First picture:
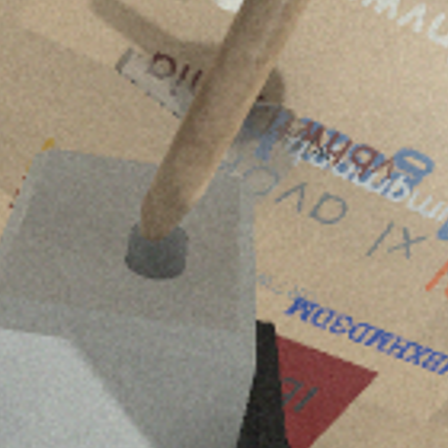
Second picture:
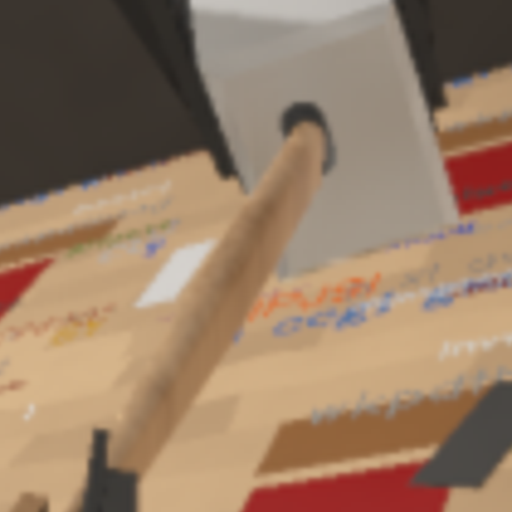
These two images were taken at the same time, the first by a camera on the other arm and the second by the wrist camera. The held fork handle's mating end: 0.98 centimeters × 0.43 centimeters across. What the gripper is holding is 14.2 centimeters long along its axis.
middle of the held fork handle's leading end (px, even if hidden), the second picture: (312, 147)
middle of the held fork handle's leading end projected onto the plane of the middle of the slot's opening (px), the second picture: (310, 139)
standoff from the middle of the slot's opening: 2.8 mm
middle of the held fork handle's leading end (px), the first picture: (158, 224)
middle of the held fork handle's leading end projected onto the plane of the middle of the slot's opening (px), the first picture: (155, 247)
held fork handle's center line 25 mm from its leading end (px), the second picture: (272, 215)
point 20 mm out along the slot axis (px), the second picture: (325, 203)
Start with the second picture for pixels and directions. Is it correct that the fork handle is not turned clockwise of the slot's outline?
No
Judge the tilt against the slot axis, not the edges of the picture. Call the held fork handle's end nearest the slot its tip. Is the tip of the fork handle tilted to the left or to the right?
The tip is tilted to the right.
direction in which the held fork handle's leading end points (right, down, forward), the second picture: [0.36, -0.43, 0.83]
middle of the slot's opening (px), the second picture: (309, 140)
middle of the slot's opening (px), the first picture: (157, 248)
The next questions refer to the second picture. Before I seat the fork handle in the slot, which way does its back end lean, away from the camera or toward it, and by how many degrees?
Toward the camera, by 8 degrees.
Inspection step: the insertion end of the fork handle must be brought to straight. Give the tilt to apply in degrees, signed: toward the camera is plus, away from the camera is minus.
8°
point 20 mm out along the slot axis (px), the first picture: (184, 72)
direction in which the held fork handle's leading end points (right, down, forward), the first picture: [-0.35, 0.70, 0.63]
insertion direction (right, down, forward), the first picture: [-0.11, 0.86, 0.51]
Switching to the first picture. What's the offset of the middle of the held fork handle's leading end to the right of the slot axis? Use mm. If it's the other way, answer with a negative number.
-0.2
